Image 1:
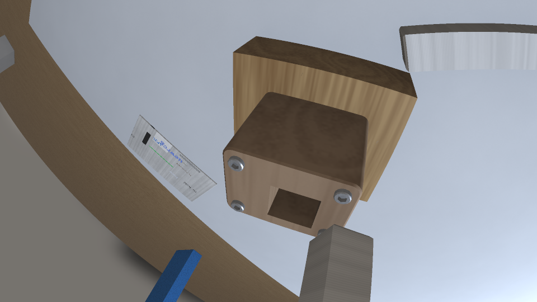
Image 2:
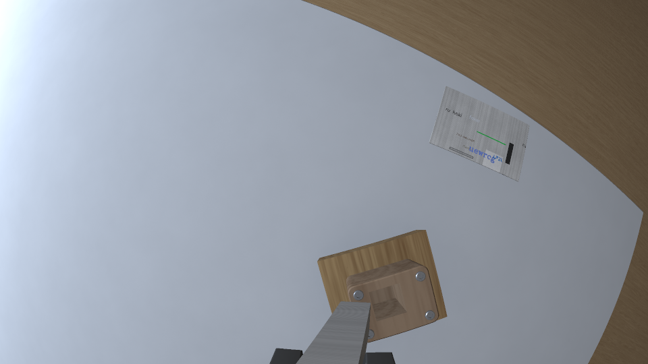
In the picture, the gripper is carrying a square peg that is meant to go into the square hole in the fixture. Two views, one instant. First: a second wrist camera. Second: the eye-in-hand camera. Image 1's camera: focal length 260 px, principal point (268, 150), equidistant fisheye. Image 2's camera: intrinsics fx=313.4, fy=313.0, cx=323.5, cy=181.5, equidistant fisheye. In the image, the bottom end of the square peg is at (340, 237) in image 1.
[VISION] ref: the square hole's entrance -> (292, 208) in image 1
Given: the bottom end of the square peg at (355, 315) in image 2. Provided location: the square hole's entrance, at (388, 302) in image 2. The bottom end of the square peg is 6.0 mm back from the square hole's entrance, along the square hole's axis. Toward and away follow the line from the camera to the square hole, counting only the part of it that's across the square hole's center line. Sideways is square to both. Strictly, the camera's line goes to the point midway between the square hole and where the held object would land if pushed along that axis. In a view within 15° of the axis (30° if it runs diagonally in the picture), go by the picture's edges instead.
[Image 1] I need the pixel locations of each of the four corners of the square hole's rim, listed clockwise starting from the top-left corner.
(270, 185), (321, 201), (311, 228), (267, 214)
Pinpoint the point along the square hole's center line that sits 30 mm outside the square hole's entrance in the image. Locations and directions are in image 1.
(261, 285)
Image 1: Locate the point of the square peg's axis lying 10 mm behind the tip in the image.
(337, 265)
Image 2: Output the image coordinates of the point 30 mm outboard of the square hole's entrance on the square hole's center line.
(398, 317)
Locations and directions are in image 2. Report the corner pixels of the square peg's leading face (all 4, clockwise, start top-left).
(342, 302), (368, 304), (367, 328), (341, 327)
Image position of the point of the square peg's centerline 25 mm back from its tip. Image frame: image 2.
(350, 328)
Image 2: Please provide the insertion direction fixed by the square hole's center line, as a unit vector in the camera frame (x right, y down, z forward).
[0.05, 0.14, 0.99]
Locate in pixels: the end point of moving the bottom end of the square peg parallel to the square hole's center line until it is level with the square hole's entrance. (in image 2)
(354, 312)
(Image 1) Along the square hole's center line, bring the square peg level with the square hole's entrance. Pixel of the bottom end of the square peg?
(343, 223)
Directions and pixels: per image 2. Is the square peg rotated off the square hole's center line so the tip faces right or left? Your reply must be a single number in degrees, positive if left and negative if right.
-6
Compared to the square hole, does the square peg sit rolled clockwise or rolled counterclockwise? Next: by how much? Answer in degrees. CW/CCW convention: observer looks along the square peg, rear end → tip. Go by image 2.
17° clockwise
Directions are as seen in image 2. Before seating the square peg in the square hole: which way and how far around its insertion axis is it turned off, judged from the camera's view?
clockwise 17°
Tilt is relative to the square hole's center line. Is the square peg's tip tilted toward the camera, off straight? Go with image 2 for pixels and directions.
No.
